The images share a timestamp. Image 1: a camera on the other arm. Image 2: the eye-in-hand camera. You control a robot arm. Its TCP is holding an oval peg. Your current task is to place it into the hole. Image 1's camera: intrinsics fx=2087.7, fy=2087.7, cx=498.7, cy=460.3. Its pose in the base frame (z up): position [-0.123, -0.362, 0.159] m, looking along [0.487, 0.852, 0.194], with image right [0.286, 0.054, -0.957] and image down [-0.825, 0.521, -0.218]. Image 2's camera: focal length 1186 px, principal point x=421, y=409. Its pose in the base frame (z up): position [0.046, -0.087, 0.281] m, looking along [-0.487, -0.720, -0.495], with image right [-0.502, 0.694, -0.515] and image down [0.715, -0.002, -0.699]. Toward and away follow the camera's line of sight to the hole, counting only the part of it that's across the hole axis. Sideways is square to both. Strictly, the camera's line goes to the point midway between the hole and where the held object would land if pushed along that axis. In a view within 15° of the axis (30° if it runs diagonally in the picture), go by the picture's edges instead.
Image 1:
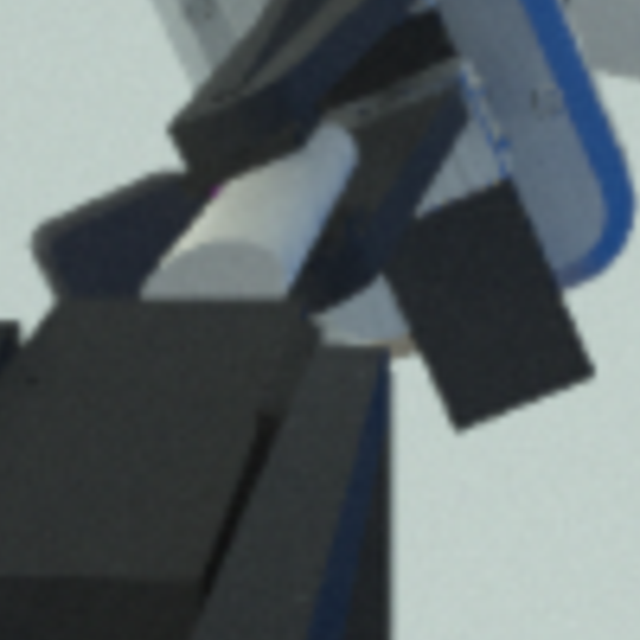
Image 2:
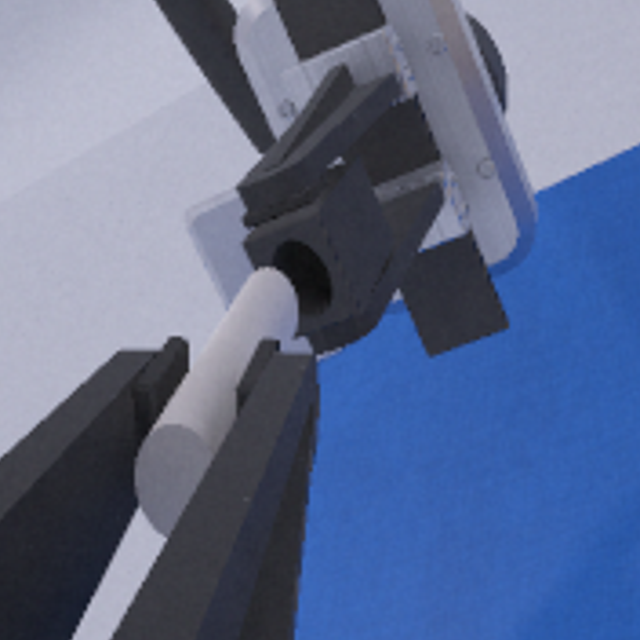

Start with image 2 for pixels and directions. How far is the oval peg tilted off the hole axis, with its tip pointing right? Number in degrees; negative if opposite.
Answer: -3

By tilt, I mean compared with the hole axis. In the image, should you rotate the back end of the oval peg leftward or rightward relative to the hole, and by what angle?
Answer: Leftward, 3°

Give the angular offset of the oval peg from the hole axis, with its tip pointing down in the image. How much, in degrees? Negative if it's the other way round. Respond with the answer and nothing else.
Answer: 1

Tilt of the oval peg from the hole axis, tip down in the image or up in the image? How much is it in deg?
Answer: 1° down
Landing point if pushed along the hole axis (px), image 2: x=293, y=274
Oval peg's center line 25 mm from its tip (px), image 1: x=255, y=232

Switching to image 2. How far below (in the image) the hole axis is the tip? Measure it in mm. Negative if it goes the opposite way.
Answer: -1

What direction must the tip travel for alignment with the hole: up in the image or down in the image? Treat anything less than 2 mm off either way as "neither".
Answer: neither

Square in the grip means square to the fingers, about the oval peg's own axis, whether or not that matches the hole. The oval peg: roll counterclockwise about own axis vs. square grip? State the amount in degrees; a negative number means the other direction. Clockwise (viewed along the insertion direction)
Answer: 0
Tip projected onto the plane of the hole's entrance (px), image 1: x=171, y=372
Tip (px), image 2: x=269, y=310
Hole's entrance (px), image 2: x=302, y=279
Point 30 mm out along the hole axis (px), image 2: x=262, y=341
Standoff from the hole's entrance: 19 mm

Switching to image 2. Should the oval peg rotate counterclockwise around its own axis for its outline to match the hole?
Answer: Yes

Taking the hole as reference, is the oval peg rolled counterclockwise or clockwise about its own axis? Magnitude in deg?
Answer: 23° clockwise
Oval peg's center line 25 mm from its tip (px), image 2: x=239, y=367
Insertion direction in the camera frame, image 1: [-0.03, 0.37, -0.93]
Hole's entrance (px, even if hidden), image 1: x=188, y=385
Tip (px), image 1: x=211, y=295

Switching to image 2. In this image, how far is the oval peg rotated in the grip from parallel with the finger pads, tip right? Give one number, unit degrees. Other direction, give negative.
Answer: 0
